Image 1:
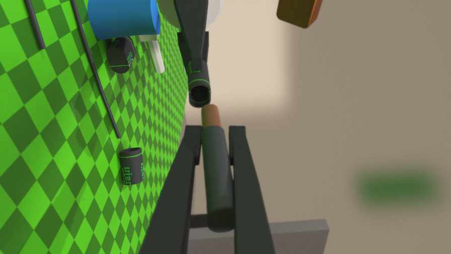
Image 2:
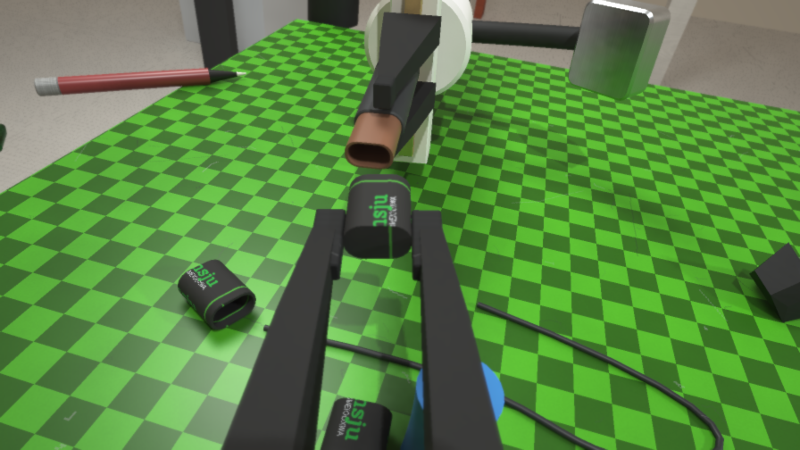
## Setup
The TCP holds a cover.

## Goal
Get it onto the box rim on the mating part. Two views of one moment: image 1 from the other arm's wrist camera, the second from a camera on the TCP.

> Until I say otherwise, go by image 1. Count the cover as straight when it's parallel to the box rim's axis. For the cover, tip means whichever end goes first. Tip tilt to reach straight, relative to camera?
8° toward the camera.
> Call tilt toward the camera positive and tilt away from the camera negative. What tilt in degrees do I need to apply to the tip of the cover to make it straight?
+8°
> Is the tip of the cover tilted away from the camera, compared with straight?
Yes
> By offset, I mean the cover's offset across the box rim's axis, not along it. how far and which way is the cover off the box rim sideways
5 mm left
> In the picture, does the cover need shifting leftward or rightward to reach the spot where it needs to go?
It needs shifting rightward.
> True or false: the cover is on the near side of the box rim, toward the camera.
True
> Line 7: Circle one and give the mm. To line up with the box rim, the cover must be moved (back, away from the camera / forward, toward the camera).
Back, away from the camera, 7 mm
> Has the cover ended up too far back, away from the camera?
No
